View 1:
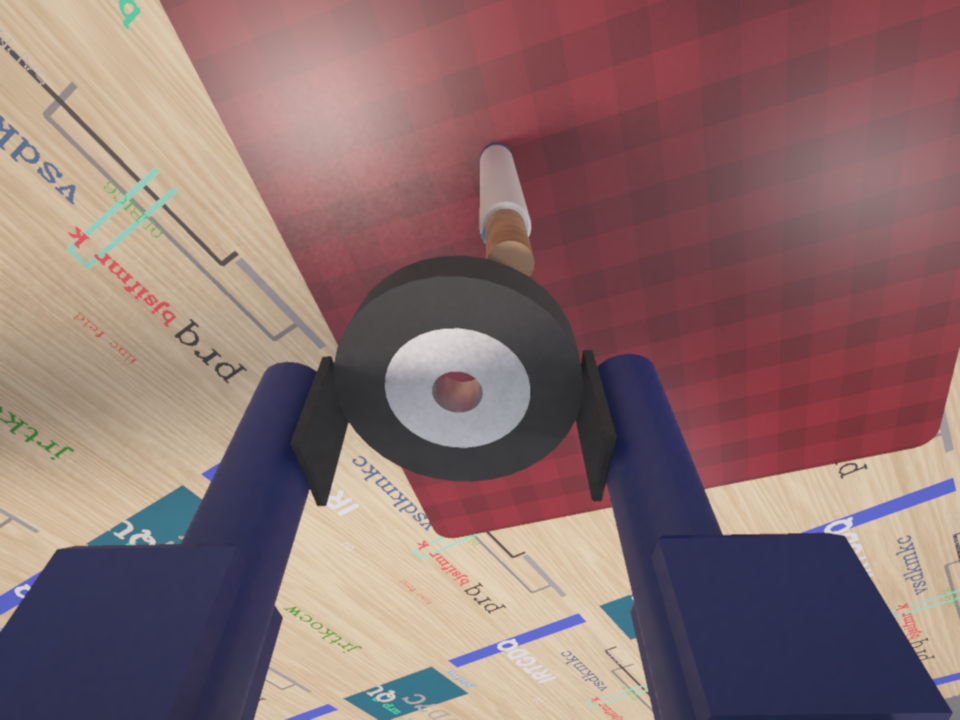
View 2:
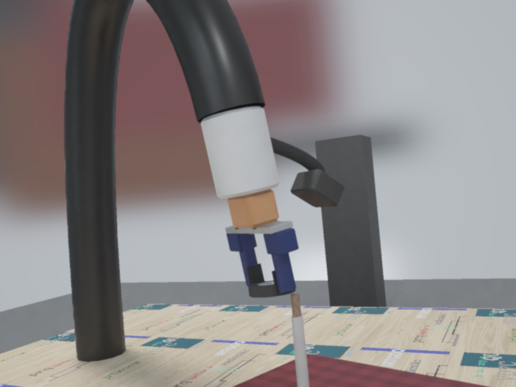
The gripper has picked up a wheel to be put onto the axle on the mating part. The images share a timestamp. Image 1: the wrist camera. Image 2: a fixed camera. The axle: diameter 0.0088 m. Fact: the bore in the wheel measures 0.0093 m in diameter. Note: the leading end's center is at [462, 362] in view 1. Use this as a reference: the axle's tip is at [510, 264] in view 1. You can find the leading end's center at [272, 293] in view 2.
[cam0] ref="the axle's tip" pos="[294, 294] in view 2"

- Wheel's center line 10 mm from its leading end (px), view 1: [457, 392]
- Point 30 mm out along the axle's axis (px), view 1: [521, 348]
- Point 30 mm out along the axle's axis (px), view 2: [292, 263]
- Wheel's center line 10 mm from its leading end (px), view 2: [271, 283]
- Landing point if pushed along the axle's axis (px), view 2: [272, 296]
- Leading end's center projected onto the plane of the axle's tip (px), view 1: [462, 355]
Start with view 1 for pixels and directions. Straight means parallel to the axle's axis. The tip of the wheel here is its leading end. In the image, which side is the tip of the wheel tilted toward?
Right
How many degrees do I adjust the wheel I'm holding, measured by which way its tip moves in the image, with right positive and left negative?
-3°
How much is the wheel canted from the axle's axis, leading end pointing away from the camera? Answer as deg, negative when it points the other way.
0
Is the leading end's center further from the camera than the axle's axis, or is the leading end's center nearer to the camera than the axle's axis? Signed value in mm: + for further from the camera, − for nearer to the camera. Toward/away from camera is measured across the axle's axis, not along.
19.3
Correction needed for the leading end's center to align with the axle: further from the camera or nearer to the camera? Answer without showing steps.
Nearer
